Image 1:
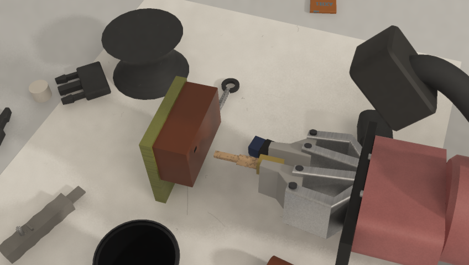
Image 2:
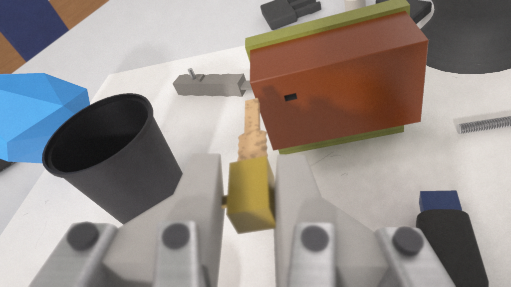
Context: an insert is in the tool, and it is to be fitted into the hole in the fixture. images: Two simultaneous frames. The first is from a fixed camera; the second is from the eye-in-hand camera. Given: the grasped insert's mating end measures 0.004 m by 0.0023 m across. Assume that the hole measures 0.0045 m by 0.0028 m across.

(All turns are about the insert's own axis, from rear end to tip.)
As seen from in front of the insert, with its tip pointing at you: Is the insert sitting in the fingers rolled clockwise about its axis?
Yes

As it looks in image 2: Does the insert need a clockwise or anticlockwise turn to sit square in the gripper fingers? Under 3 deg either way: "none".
Clockwise
